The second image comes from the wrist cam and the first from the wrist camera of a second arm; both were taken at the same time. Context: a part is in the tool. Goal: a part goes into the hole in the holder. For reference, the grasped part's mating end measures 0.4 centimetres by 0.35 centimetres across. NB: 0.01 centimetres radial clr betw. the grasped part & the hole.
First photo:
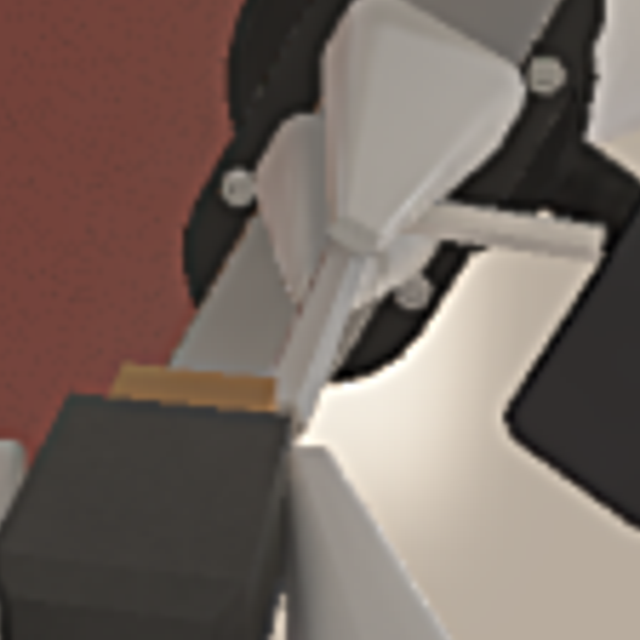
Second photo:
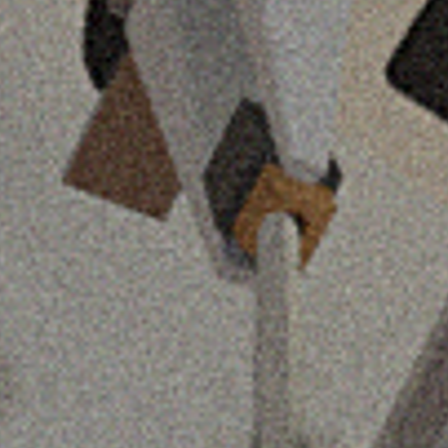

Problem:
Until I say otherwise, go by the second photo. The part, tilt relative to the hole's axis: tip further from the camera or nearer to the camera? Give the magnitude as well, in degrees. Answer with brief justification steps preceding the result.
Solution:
Tip at (277, 229)
30 mm back along its center line: (278, 363)
If it were straight, that would be at (333, 388)
The difference has a component of 39.3 px nearer to the camera
At about 10.49 px/mm, that's 39.3 / 10.49 = 3.7 mm
Its rear end leans asin(3.7 / 30) = 7° that way, so its tip points further from the camera
Answer: Further, 7°

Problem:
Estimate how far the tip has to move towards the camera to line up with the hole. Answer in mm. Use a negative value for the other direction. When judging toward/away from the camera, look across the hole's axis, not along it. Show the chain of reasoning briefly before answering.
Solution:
The second photo: tip at (277, 229), hole at (289, 229)
The first photo: tip at (277, 424), hole at (200, 430)
Let g be the gap along the axis, d the offset away from the second photo's camera, and s the offset to the right in the second photo
s ≈ -1.1 mm
In the second photo it looks -0.4 mm out along the axis: 0.45 g + 0.89 d + 0.01 s = -0.4
In the first photo it looks 4.5 mm across the axis (right is positive): -0.88 d + 0.48 s = 4.5
Solving: g = 10.4 mm, d = -5.7 mm
Answer: -5.7

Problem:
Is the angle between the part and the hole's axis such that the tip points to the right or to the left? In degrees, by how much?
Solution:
Right, 7°
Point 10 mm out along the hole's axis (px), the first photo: (227, 353)
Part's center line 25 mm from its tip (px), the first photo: (318, 322)
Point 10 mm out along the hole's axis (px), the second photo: (304, 271)
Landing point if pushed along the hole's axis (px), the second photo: (263, 188)
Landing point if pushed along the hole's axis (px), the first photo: (254, 508)
